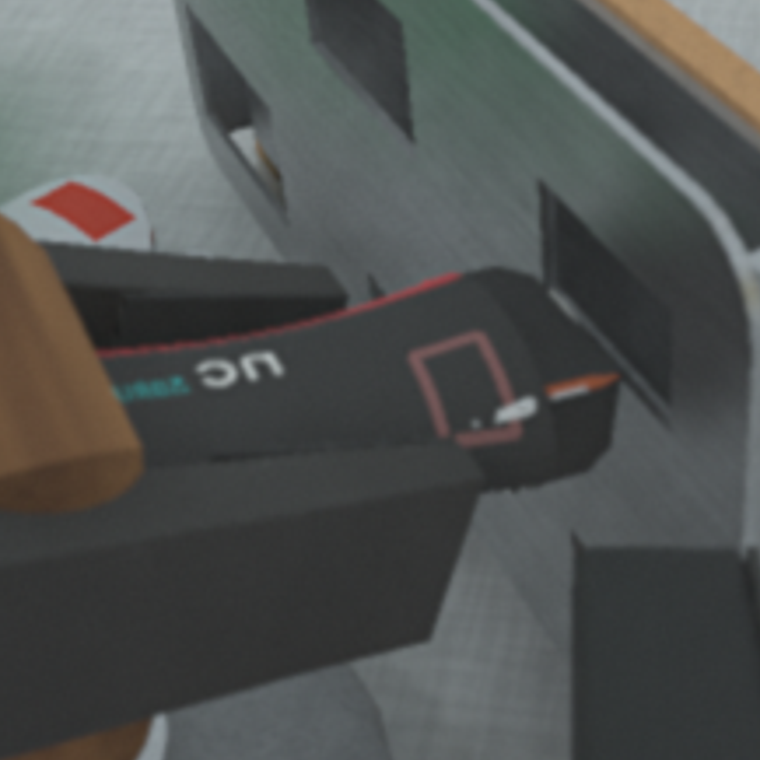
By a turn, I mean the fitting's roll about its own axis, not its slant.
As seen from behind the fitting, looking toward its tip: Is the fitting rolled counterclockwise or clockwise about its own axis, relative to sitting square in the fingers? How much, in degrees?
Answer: 1° clockwise
